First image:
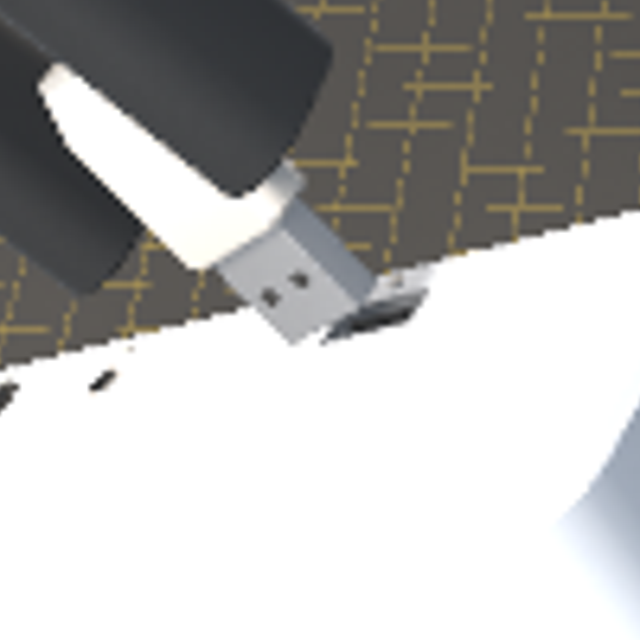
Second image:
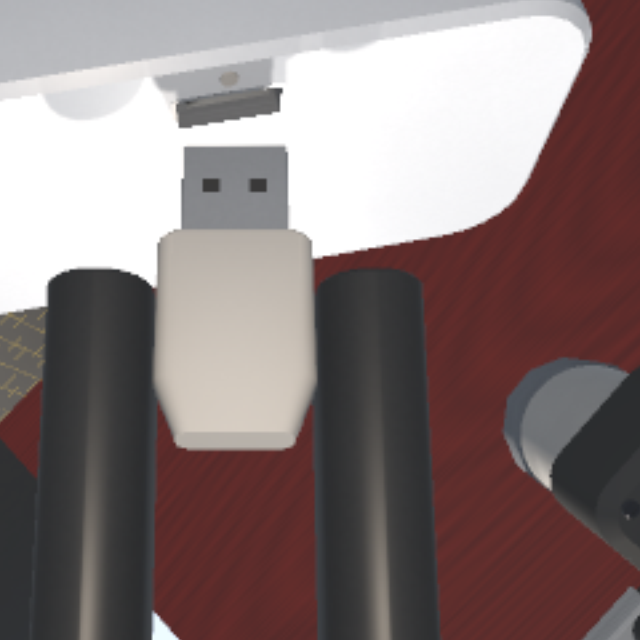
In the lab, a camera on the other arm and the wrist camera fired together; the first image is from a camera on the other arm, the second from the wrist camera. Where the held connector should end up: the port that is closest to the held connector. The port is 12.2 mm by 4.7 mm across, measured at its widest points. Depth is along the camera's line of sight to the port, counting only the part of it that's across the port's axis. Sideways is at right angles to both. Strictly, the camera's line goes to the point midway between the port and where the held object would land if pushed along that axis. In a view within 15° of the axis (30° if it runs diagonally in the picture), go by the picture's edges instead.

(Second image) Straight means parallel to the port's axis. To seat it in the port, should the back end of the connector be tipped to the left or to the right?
right

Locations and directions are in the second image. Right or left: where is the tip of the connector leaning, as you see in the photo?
right

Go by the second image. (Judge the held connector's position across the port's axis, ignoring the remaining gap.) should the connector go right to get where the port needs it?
yes

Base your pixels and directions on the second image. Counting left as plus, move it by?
-0.7 mm

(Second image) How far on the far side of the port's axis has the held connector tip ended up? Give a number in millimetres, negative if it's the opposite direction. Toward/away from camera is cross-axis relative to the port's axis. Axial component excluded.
+4.0

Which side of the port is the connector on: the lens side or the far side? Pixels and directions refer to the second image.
the far side

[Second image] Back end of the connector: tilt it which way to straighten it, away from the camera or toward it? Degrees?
Away from the camera, 2°

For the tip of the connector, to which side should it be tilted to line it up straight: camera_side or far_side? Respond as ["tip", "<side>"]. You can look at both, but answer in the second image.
["tip", "camera_side"]
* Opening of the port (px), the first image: (374, 316)
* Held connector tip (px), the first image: (335, 314)
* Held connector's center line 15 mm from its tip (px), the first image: (229, 206)
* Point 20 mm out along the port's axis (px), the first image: (260, 162)
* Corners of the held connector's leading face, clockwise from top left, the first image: (311, 319), (380, 280), (360, 310), (291, 348)
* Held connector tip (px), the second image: (235, 156)
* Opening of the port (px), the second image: (229, 107)
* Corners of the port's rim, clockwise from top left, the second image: (175, 103), (282, 85), (280, 112), (178, 129)
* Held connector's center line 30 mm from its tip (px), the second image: (235, 392)
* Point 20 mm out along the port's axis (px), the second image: (266, 256)
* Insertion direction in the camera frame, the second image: [-0.20, -0.90, 0.39]
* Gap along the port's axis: 3.8 mm
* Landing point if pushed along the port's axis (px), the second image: (228, 130)
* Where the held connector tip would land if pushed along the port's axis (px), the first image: (356, 343)

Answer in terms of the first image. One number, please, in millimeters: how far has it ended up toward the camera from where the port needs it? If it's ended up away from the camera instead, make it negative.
+2.6 mm

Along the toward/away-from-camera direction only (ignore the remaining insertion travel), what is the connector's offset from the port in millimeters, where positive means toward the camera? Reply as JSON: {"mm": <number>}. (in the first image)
{"mm": 2.6}

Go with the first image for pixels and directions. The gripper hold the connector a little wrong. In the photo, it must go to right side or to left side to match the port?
Right side

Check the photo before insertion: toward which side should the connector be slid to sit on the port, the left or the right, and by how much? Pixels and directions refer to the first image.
The right, 3.1 mm
